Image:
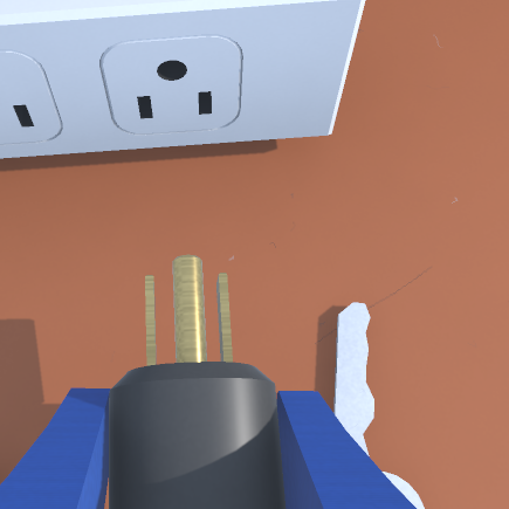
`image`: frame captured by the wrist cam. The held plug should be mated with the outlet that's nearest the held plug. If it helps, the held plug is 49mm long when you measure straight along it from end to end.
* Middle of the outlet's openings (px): [173, 89]
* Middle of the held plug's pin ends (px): [186, 269]
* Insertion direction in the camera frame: [-0.05, -0.88, 0.46]
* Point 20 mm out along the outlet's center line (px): [178, 172]
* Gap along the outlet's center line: 42.4 mm
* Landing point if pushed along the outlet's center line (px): [174, 75]
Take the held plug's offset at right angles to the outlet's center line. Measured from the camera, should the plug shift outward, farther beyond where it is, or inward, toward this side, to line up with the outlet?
Outward
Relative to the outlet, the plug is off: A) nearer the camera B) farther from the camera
A
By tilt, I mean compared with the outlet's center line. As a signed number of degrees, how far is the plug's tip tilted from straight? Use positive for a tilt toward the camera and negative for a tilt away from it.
+6.6°
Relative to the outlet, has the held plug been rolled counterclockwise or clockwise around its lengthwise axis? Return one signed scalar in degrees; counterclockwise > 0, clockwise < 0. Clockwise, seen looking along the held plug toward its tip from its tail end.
-3.3
